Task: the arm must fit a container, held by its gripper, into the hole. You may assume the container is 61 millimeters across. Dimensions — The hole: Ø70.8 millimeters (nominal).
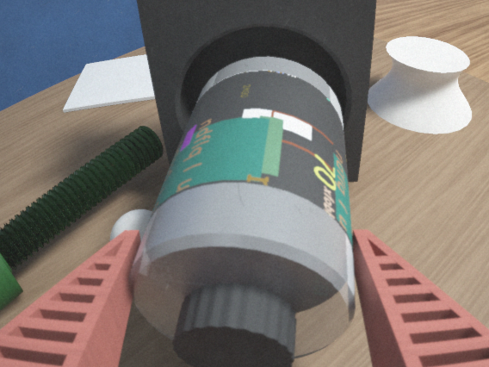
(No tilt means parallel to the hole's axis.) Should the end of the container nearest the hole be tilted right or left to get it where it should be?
left
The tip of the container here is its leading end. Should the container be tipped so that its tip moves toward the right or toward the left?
Its tip should move toward the left.
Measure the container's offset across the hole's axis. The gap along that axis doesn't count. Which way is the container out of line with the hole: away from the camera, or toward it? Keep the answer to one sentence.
It is out of line away from the camera.
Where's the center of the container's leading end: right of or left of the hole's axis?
right
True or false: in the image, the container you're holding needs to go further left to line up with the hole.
True
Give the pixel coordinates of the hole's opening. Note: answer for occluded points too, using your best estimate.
(263, 107)
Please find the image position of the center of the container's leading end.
(268, 121)
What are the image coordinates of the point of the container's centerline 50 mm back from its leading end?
(255, 205)
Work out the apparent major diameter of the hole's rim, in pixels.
168 px
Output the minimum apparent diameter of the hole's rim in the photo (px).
143 px
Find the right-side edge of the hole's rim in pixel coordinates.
(347, 103)
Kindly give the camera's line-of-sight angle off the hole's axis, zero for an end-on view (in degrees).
31°
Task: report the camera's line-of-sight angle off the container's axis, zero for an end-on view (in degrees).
33°
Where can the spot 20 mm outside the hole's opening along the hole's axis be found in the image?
(265, 134)
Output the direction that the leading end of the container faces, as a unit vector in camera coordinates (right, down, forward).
[0.09, -0.67, 0.74]
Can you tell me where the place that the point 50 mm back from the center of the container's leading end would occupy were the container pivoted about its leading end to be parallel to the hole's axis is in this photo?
(273, 204)
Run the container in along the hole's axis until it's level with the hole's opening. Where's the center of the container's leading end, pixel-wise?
(268, 115)
